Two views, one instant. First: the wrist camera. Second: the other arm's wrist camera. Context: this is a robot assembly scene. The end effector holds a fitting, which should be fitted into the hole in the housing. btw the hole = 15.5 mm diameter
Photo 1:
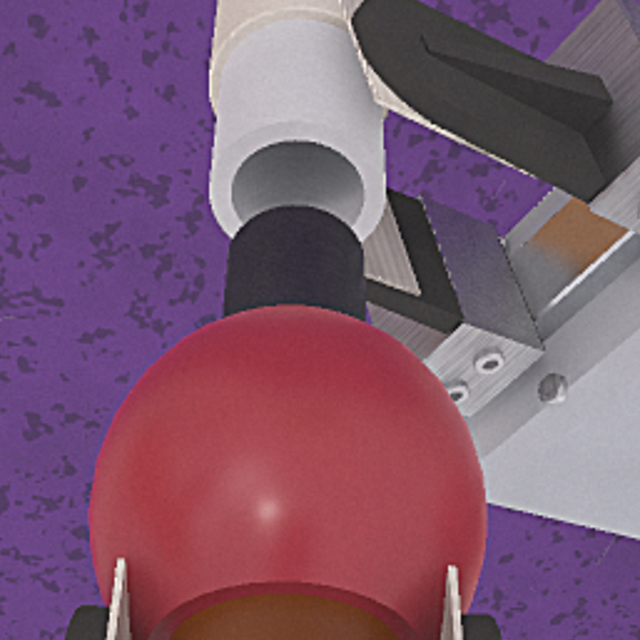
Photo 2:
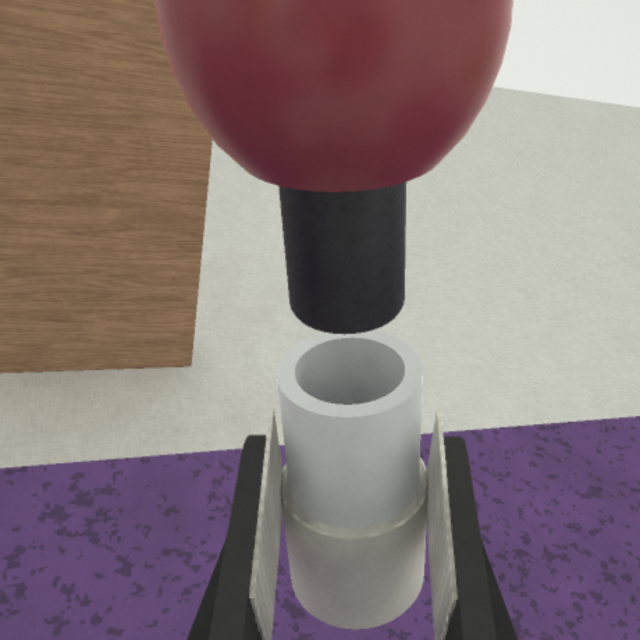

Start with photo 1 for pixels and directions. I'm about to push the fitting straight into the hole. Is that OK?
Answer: Yes. It's lined up and straight, so push it straight in.
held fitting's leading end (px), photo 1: [296, 256]
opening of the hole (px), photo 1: [297, 196]
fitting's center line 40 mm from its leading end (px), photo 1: [288, 552]
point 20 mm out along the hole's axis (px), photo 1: [294, 314]
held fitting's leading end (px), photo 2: [347, 303]
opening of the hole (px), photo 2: [349, 368]
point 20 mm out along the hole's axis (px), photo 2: [344, 240]
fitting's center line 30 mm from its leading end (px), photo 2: [338, 65]
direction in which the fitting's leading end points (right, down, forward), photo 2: [0.02, 0.83, 0.56]
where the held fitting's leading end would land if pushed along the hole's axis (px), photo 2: [349, 368]
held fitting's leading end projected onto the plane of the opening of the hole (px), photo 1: [297, 196]
